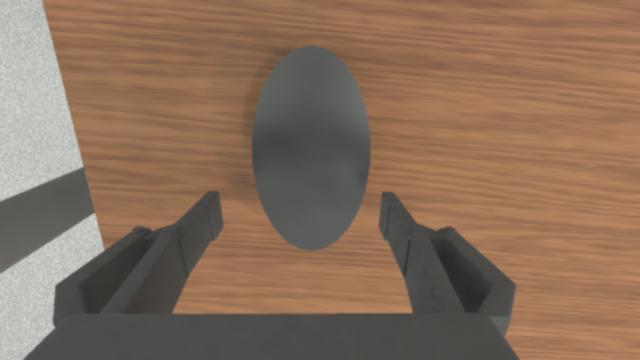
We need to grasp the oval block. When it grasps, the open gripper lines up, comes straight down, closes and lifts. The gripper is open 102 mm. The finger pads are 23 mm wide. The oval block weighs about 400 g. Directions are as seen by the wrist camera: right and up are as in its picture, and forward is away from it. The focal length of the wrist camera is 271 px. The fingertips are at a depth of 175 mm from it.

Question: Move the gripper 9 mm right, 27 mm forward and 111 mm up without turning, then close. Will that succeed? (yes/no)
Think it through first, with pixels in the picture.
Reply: Open fingertips: (246, 55) and (383, 56)
Their height above the table: 11 mm
Way in: clear.
The fingers overlap it by 31 mm from their tips.
They meet a corner or a slope.
That's too steep for friction to hold.
Answer: no
